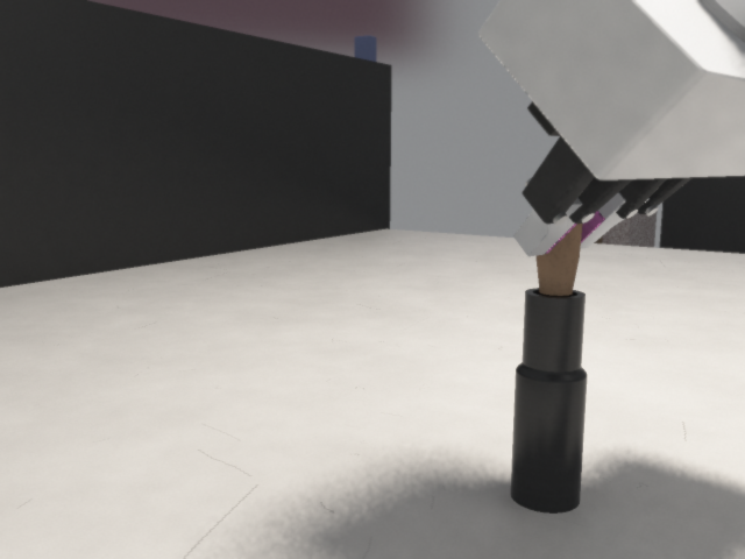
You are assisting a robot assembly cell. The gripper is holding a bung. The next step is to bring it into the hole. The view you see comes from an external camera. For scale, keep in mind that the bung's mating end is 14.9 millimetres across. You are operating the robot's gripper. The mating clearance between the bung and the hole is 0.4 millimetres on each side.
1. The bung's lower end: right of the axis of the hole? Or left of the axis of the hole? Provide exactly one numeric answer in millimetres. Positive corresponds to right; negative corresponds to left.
0
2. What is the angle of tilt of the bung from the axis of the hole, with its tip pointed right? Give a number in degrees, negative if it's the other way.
0
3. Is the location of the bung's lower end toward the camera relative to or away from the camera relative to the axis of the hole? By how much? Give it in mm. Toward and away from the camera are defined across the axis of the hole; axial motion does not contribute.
Hard to tell from this view: probably between 5 mm toward and 5 mm away. A closer look or another angle would help.
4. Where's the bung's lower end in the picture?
(555, 292)
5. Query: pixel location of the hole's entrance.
(555, 292)
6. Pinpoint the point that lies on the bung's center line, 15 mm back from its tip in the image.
(557, 250)
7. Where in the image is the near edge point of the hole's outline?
(554, 296)
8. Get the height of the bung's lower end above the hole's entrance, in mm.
0 mm
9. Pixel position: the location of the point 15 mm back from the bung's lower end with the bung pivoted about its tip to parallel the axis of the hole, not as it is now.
(557, 250)
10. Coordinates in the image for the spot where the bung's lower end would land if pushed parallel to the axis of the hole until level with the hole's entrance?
(555, 292)
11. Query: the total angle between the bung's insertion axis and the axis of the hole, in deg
0 degrees
